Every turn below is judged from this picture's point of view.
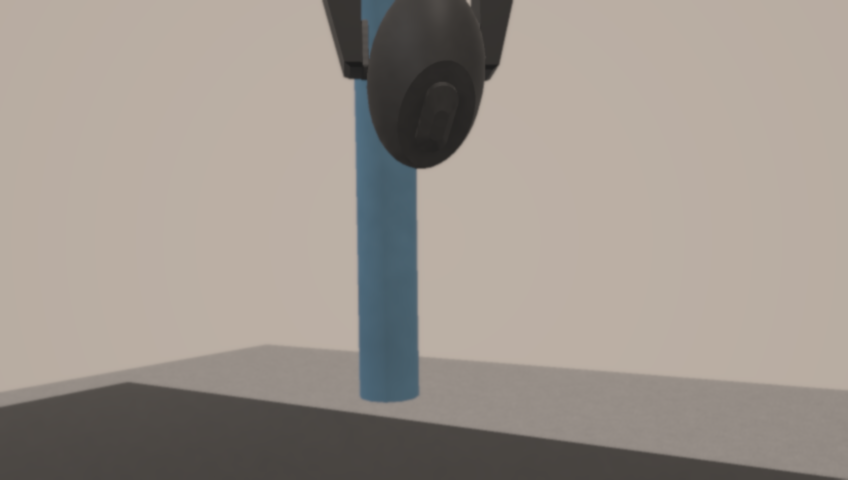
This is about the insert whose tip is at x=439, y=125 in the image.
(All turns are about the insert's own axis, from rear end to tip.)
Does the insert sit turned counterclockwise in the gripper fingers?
No
